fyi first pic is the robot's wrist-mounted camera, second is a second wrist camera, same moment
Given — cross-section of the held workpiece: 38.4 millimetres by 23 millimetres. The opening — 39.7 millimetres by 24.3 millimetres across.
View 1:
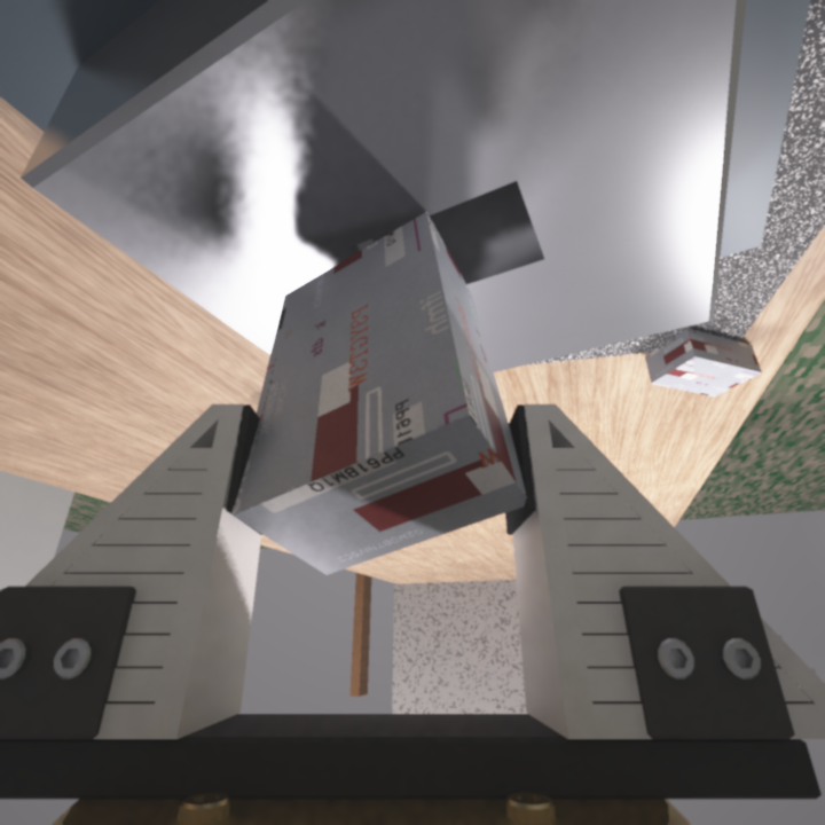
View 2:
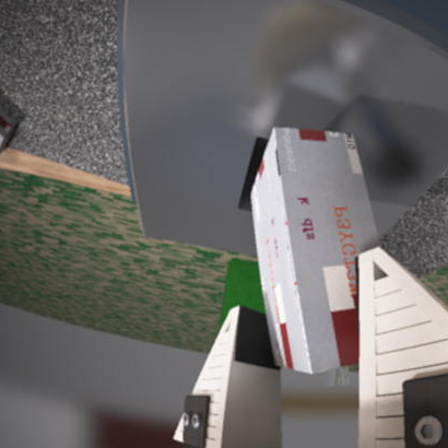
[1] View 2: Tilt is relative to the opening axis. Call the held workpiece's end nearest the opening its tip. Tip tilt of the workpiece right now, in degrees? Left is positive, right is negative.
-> +13°
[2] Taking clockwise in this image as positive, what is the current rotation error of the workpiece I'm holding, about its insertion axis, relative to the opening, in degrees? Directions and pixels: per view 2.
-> -2°
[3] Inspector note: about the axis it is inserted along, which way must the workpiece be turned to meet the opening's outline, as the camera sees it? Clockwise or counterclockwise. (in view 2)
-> clockwise
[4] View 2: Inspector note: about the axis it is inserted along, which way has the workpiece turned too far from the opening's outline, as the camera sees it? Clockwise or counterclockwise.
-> counterclockwise
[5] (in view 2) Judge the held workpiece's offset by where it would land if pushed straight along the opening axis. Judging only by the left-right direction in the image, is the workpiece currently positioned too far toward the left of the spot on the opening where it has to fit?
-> No
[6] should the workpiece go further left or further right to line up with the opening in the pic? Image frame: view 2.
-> further left
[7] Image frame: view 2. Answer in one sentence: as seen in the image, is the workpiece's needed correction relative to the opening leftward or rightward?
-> Its needed correction is leftward.
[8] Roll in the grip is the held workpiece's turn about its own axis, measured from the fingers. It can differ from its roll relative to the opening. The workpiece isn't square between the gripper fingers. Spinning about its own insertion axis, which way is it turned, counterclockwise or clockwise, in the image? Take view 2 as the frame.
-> counterclockwise
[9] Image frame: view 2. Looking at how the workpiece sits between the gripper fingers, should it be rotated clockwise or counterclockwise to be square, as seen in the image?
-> Clockwise
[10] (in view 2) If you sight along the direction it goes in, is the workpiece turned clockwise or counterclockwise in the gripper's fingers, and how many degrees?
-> Counterclockwise, 29 degrees
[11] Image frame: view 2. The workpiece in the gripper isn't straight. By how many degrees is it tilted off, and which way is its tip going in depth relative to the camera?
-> 15°, tip toward the camera
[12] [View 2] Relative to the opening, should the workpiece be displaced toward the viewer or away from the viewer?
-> Away from the viewer
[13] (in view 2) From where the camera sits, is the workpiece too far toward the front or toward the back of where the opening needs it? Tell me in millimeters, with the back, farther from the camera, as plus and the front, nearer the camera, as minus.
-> -16.6 mm
